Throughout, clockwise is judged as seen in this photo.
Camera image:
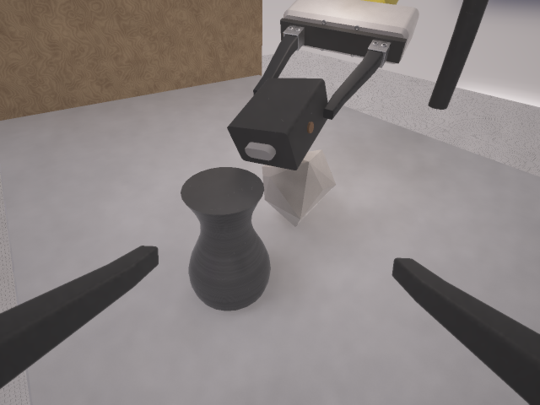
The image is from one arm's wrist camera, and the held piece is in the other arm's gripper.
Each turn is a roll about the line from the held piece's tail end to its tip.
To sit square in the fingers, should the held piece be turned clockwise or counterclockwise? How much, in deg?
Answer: clockwise, 13.0°
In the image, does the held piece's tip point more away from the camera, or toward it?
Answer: toward
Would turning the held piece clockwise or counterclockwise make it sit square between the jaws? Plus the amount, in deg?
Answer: clockwise, 13.0°
